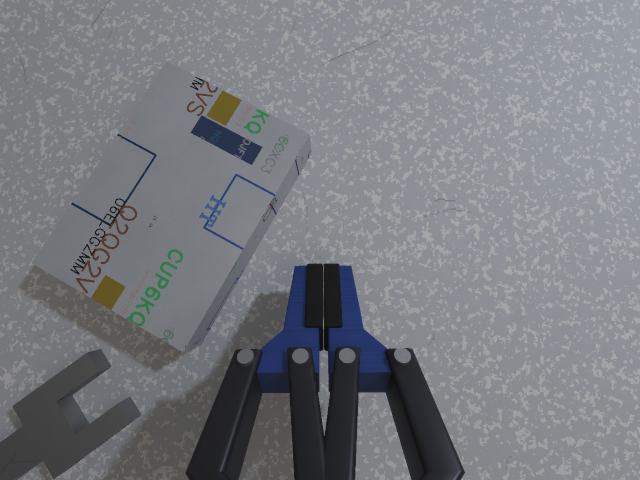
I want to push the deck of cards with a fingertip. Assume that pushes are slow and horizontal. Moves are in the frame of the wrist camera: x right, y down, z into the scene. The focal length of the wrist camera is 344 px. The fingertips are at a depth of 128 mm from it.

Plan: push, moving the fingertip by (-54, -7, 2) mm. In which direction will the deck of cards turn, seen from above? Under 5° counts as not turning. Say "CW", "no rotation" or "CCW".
CW
